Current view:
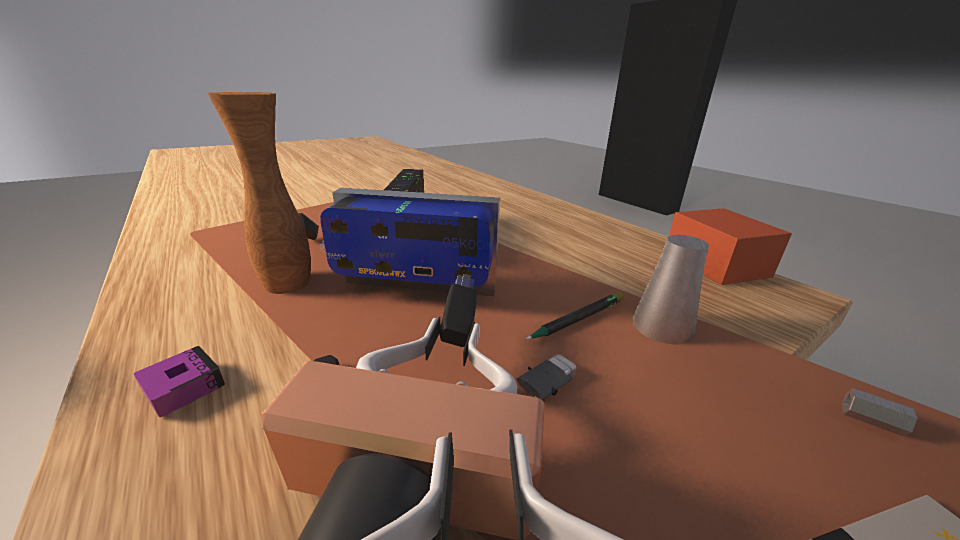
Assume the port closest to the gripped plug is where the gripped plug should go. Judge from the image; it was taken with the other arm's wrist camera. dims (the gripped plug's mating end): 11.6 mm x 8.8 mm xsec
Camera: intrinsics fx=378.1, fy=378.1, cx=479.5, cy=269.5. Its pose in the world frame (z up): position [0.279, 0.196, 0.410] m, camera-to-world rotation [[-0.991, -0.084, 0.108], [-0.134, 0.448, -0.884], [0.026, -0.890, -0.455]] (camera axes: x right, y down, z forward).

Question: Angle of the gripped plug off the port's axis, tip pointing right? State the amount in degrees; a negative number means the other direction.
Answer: -5.3
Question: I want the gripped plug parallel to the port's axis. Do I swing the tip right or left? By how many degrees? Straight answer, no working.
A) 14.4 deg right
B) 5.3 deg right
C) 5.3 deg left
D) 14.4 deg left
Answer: B
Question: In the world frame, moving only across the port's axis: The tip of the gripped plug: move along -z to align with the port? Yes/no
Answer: Yes
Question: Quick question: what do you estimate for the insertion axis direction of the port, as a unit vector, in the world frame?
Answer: [0.00, -1.00, 0.00]
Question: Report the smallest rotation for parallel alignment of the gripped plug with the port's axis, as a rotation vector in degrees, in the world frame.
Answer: [6, 0, -4]
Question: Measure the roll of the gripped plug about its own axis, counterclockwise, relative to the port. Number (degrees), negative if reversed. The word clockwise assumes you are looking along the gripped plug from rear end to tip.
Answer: -17.2
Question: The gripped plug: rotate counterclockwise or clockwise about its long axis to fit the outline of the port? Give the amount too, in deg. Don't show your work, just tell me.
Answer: Counterclockwise, 17.2 deg
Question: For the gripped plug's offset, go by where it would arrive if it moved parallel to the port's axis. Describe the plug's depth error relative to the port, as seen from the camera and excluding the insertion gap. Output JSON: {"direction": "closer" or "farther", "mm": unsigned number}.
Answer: {"direction": "closer", "mm": 3.6}
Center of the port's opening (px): [463, 274]
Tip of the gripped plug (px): [465, 280]
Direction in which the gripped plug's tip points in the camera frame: [0.07, -0.54, 0.84]
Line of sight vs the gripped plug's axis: 34.9 deg
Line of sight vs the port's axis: 29.4 deg
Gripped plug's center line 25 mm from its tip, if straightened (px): [458, 299]
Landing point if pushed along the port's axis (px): [468, 271]
